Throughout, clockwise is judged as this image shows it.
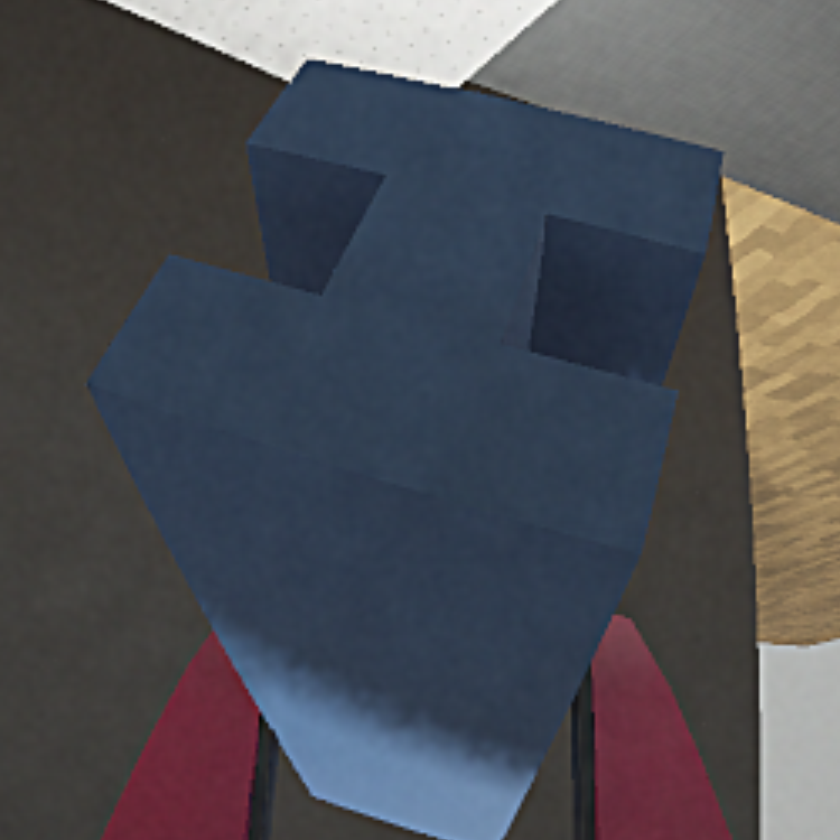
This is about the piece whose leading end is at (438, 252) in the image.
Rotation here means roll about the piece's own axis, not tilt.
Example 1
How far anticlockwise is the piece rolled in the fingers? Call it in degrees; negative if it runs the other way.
-16
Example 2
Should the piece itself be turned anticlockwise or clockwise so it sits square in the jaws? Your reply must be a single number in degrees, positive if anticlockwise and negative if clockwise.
+16
